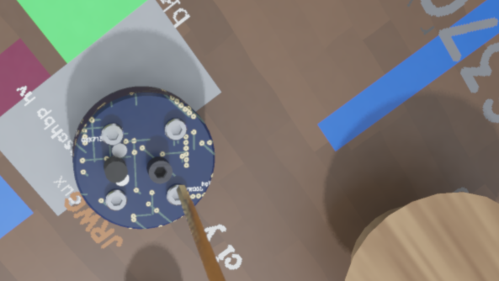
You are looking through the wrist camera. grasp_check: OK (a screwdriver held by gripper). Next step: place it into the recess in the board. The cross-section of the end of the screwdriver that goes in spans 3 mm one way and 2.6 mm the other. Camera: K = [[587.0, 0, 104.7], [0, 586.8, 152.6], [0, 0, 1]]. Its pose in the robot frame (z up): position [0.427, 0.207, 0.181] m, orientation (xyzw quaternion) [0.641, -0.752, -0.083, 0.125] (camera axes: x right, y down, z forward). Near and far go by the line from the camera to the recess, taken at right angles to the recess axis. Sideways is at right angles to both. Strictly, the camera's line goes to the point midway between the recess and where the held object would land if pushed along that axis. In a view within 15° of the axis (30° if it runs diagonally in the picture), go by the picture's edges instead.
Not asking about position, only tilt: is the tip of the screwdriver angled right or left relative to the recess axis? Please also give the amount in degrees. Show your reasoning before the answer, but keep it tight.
Tip at [181, 189]
30 mm back along its center line: [201, 241]
If it were straight, that would be at [209, 236]
The difference has a component of 9.2 px left
At about 4.61 px/mm, that's 9.2 / 4.61 = 2.0 mm
Its rear end leans asin(2.0 / 30) = 4° that way, so its tip points right
Final answer: Right, 4 deg
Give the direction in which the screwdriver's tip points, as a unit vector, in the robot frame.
[0.02, -0.06, -1.00]
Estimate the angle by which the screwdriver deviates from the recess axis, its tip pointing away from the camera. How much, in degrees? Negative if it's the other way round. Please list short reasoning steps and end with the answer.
Tip at [181, 189]
30 mm back along its center line: [201, 241]
If it were straight, that would be at [209, 236]
The difference has a component of 0.1 px towards the camera
At about 4.12 px/mm, that's 0.1 / 4.12 = 0.0 mm
Its rear end leans asin(0.0 / 30) = 0° that way
Final answer: 0
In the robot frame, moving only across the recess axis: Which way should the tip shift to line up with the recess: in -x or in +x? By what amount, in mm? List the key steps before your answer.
Move right ≈ -2.7 mm, along [0.36, -0.93, 0.00]
Move away from the camera ≈ 0.0 mm, along [-0.93, -0.36, 0.00]
x: -2.7 × 0.36 + 0.0 × -0.93 = -1.0 mm
Final answer: -x, 1.0 mm
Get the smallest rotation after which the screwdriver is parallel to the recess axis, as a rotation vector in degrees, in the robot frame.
[4, 1, 0]
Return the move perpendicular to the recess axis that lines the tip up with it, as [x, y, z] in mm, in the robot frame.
[-1.0, 2.5, 0.0]
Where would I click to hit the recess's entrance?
[160, 172]
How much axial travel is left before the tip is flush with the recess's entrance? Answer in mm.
18.6 mm
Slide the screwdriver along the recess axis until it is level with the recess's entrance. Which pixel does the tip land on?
[168, 167]
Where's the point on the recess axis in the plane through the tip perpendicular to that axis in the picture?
[172, 194]
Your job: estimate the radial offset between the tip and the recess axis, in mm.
2.7 mm
